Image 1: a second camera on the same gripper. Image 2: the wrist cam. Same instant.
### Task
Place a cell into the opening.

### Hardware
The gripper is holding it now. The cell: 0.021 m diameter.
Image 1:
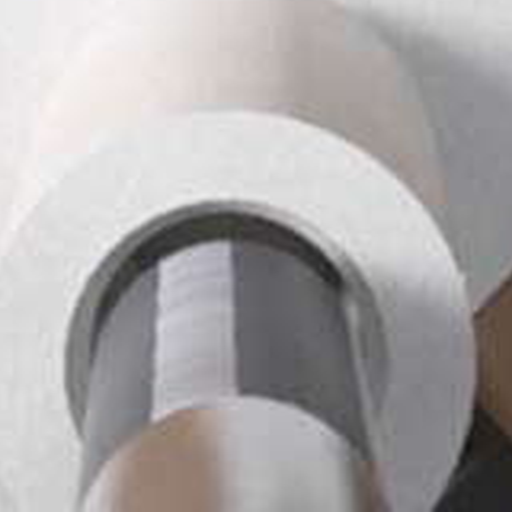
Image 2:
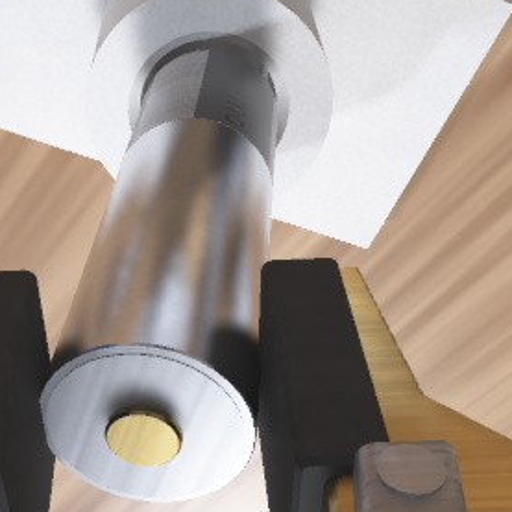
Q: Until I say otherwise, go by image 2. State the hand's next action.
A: Tilt the cell's rear end 5.7° right, pivoting on its leading end. Then guide it straight in.
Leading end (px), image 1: (227, 383)
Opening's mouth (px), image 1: (226, 364)
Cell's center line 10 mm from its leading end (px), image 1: (229, 454)
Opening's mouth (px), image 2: (208, 111)
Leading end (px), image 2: (209, 115)
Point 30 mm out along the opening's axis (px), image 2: (210, 208)
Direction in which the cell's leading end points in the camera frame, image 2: [0.14, -0.64, 0.76]
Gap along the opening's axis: 2.0 mm
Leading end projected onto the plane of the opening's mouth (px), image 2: (209, 110)
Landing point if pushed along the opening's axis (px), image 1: (228, 368)
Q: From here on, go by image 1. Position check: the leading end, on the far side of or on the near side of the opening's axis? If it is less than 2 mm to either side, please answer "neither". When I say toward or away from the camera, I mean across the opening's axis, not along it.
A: neither
